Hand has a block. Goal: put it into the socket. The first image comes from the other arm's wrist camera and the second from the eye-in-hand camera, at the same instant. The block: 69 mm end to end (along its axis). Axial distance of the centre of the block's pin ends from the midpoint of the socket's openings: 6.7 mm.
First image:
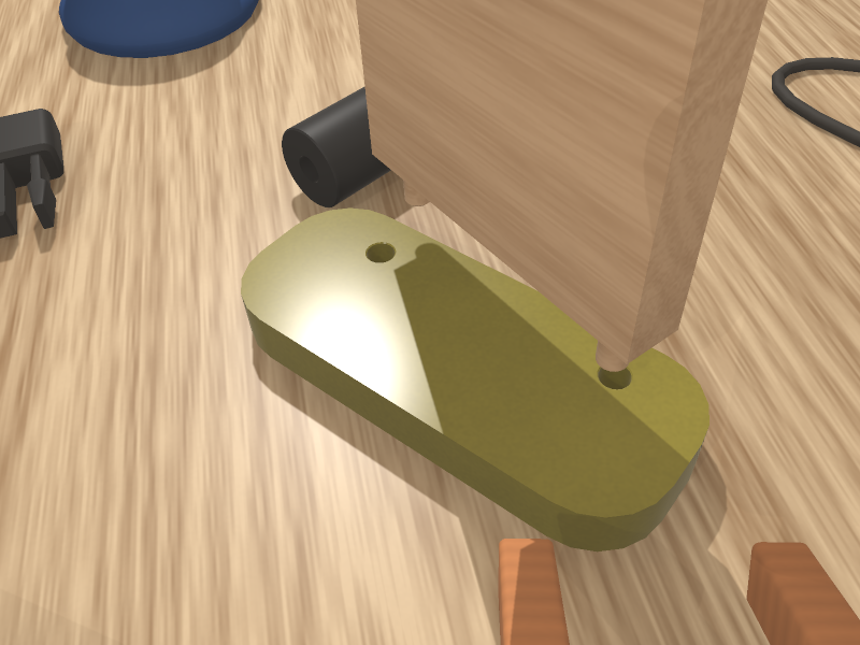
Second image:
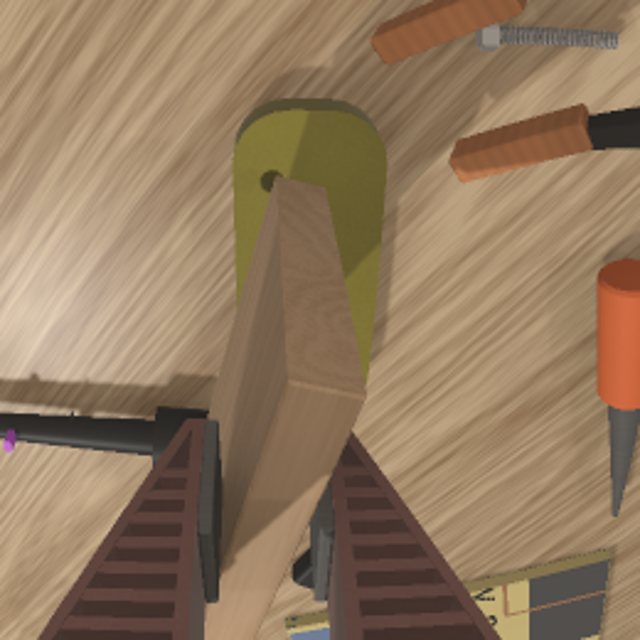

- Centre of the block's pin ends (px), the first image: (505, 272)
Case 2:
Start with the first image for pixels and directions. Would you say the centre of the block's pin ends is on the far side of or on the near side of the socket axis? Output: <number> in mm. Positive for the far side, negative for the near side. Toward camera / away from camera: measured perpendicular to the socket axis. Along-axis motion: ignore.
1.4
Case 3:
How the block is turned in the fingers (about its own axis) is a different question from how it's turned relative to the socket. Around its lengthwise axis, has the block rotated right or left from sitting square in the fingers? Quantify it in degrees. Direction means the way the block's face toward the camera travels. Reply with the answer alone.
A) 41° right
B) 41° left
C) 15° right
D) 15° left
D
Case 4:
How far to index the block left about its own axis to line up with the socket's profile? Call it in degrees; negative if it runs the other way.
-15
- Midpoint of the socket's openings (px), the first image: (488, 309)
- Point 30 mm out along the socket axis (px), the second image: (275, 357)
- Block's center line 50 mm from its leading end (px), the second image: (262, 453)
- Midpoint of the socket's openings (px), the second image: (272, 277)
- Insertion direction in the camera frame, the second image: [-0.02, -0.65, 0.76]
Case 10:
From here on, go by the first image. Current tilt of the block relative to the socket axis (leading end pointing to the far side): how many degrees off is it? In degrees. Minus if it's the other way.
0
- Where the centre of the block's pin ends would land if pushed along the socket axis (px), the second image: (260, 272)
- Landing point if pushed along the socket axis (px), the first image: (504, 303)
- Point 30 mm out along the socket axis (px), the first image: (492, 151)
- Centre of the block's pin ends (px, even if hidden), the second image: (260, 288)
